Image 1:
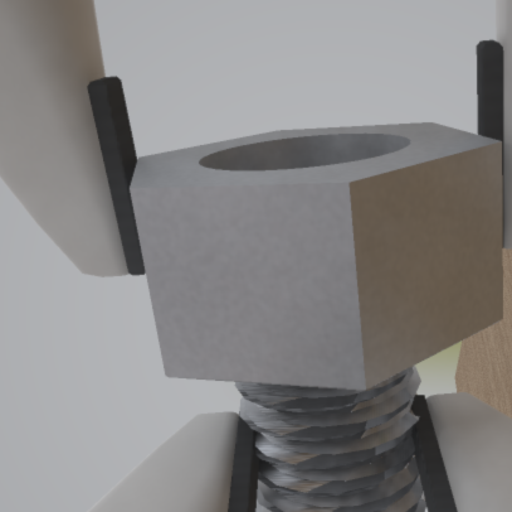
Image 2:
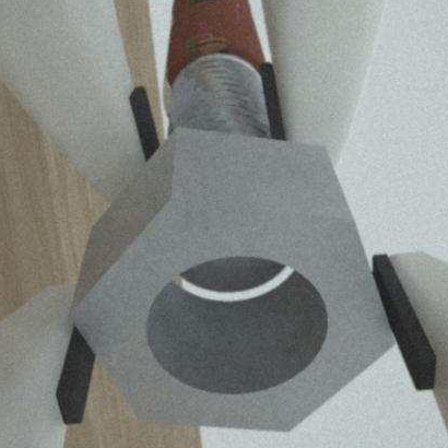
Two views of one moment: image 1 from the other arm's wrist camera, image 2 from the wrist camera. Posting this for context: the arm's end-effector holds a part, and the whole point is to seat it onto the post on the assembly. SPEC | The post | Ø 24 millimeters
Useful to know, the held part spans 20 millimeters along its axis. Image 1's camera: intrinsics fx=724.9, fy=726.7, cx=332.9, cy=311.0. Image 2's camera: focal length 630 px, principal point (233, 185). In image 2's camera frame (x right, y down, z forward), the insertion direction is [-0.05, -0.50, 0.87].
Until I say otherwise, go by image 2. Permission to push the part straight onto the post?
Yes. It's lined up and straight, so guide it straight on.
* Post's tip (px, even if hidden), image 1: (321, 320)
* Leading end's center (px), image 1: (321, 315)
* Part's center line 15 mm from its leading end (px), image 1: (309, 196)
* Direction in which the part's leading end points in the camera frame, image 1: [0.09, 0.93, 0.36]
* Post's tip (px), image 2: (230, 240)
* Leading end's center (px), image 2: (230, 242)
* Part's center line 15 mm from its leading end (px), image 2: (235, 303)
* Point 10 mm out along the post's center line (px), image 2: (233, 278)
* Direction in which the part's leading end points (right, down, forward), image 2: [-0.05, -0.50, 0.87]
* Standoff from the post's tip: 0.7 mm
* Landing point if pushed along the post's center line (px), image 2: (230, 240)
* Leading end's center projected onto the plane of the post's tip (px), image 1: (322, 319)
